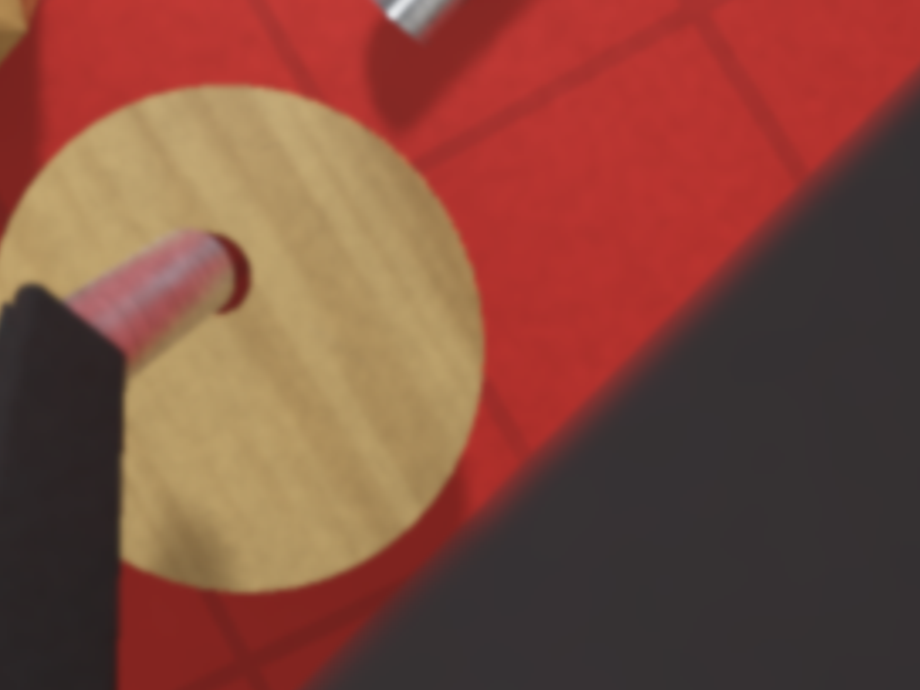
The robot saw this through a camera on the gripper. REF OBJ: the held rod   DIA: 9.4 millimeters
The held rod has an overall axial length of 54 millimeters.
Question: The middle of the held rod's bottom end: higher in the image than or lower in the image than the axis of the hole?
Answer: Higher
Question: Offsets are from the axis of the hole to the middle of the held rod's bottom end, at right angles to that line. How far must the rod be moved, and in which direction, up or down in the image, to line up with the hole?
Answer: 3 mm down
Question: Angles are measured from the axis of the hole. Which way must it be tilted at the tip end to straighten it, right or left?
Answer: left
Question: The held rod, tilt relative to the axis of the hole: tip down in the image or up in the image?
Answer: Up
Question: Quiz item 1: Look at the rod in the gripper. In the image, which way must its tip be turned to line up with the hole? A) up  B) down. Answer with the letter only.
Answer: B
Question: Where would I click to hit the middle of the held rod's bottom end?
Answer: (191, 272)
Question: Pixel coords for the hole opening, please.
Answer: (209, 275)
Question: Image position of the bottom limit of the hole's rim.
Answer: (209, 318)
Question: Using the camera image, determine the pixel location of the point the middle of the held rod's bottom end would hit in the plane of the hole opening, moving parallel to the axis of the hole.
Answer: (232, 251)
